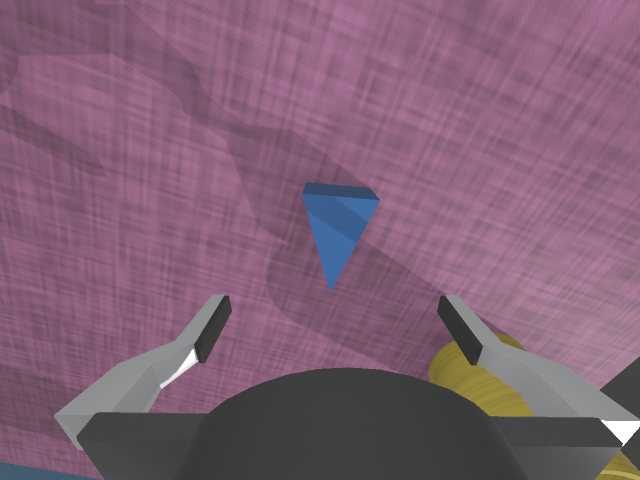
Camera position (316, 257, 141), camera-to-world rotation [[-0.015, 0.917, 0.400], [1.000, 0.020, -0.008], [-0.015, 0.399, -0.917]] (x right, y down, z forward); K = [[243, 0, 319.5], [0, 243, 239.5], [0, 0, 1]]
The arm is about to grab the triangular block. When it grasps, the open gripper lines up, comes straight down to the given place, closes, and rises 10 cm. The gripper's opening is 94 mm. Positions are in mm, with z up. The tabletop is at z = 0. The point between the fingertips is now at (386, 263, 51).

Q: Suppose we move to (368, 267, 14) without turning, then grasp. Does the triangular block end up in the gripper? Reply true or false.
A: true
